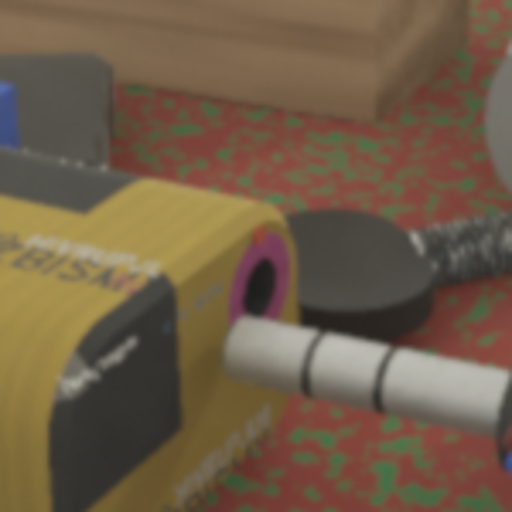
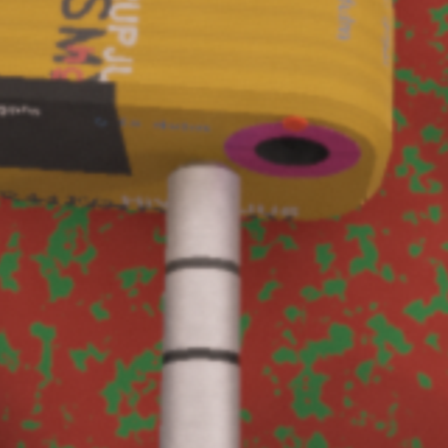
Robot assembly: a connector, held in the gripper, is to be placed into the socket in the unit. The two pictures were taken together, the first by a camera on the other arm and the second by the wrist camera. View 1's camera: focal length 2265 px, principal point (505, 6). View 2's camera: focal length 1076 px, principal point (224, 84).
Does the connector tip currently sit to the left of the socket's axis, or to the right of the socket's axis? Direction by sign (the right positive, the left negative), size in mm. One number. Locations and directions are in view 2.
-7.6
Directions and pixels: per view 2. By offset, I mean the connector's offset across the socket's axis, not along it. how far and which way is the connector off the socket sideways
7.6 mm left
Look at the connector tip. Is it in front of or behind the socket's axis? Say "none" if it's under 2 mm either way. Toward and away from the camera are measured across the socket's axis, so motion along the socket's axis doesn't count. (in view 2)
Behind
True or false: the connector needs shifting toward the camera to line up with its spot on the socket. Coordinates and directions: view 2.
True
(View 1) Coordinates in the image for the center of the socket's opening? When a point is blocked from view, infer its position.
(259, 289)
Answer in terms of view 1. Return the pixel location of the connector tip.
(231, 346)
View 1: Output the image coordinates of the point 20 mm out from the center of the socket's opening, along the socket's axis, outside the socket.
(438, 331)
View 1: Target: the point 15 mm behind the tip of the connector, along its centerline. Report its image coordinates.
(371, 377)
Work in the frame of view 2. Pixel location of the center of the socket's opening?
(291, 151)
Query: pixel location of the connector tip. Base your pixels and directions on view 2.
(204, 169)
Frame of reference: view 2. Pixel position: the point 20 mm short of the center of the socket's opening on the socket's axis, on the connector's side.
(280, 383)
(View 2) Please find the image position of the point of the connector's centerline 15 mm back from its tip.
(201, 338)
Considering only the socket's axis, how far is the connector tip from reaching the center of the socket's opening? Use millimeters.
1.3 mm
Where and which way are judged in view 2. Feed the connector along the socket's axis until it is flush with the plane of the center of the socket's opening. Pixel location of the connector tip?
(205, 156)
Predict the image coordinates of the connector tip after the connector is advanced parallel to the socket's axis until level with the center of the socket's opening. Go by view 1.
(219, 343)
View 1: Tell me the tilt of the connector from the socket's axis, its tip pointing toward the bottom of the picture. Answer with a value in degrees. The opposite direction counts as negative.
1
